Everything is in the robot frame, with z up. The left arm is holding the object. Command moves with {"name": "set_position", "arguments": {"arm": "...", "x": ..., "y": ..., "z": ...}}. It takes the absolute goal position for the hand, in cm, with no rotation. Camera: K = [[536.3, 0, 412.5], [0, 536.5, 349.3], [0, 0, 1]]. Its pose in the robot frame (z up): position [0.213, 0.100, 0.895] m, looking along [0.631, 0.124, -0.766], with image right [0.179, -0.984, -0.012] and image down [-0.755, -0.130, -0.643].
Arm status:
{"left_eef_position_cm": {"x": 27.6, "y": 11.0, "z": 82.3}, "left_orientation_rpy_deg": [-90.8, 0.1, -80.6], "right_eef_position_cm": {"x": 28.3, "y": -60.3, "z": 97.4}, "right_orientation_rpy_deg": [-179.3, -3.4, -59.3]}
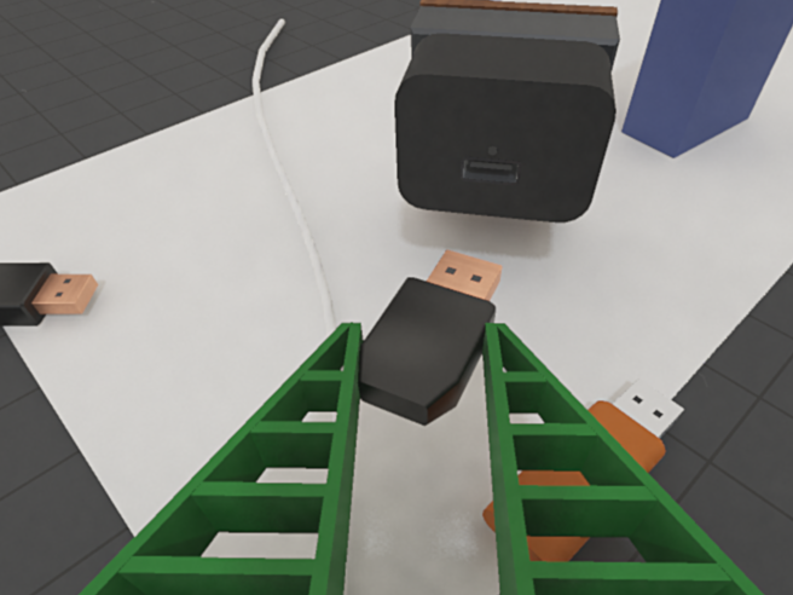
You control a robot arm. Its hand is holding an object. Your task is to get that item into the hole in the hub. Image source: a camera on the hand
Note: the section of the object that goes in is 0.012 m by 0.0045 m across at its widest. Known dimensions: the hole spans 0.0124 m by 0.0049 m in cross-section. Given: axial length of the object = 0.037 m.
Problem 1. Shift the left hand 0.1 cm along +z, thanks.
{"name": "set_position", "arguments": {"arm": "left", "x": 27.6, "y": 11.0, "z": 82.4}}
